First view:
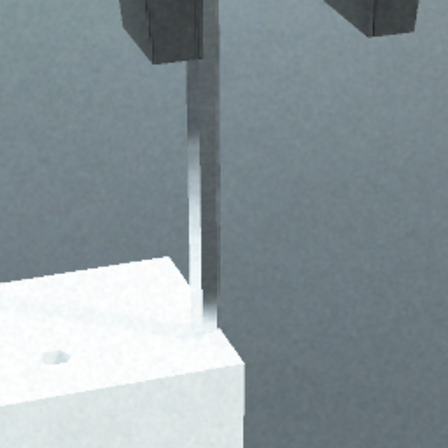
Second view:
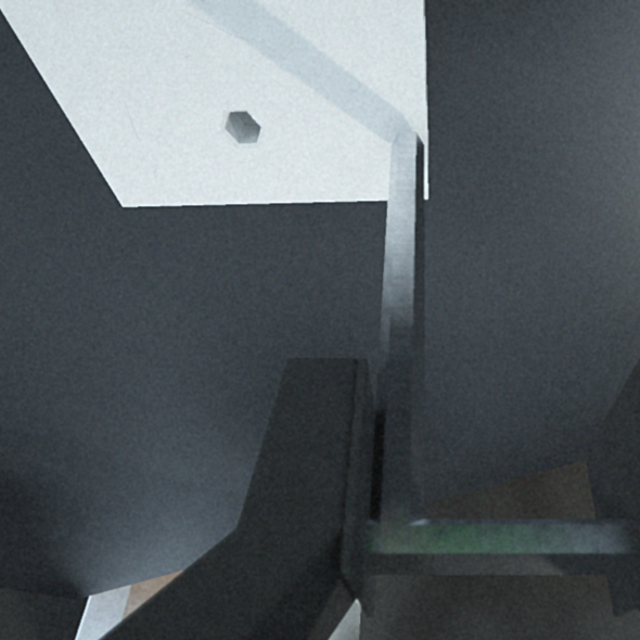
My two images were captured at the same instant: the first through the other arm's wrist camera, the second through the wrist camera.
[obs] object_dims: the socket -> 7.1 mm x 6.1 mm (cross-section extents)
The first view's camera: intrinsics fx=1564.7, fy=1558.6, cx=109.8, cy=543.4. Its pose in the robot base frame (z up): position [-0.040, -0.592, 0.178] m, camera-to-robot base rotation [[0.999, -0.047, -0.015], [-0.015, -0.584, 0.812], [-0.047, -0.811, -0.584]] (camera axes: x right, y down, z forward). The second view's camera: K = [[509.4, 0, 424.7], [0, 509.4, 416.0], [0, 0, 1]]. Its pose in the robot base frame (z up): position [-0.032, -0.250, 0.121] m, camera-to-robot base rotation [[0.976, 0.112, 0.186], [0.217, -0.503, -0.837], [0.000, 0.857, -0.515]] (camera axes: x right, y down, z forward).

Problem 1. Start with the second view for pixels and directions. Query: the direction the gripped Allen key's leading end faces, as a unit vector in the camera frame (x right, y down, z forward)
[0.00, -0.86, 0.52]
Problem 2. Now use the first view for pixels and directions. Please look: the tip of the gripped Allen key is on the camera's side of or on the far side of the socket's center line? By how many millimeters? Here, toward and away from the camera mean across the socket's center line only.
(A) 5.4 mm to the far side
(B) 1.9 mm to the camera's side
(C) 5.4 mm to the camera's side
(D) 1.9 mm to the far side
A
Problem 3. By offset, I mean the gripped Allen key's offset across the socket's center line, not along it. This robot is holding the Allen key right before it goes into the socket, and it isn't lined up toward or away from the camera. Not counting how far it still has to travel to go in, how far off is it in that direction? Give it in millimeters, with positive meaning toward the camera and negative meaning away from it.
-5.4 mm
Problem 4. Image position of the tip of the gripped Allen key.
[206, 327]
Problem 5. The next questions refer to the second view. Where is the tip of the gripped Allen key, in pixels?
[408, 144]
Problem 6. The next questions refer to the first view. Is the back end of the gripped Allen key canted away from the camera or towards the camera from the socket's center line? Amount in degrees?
0.0°
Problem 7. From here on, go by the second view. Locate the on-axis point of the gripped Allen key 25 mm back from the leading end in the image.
[405, 232]
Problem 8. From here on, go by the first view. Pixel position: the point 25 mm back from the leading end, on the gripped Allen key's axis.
[204, 213]
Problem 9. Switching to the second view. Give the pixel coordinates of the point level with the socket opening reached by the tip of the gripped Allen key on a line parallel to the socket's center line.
[408, 138]
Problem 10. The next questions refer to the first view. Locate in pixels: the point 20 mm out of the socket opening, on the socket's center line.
[47, 265]
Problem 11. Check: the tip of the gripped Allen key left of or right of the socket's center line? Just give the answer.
right
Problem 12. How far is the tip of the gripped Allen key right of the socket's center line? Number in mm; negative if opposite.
31.1
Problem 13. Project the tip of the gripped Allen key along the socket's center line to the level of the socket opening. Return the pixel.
[206, 335]
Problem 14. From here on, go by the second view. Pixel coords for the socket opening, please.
[242, 129]
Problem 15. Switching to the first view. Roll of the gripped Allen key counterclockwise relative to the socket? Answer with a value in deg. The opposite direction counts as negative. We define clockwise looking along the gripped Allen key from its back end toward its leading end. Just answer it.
-1.6
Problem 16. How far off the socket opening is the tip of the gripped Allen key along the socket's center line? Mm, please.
2.0 mm
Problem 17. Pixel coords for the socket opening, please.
[54, 355]
